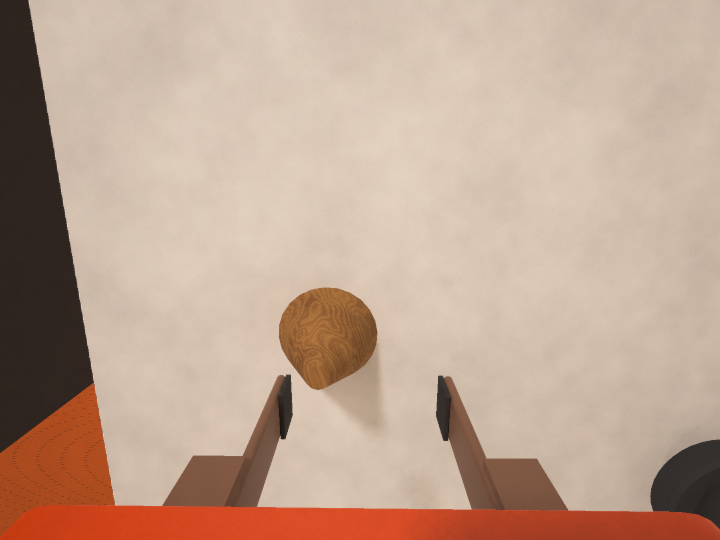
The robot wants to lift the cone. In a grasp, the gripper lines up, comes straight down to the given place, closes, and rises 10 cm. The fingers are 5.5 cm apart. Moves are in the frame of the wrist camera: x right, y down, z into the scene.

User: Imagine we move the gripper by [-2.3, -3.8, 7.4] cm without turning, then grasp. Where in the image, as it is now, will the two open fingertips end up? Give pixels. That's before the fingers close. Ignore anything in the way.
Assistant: [275, 286] and [370, 286]

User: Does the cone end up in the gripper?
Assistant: No.

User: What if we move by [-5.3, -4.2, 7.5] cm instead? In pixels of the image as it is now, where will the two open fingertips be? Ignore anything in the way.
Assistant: [223, 279] and [318, 280]

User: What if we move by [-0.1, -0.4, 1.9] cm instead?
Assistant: [298, 369] and [426, 370]
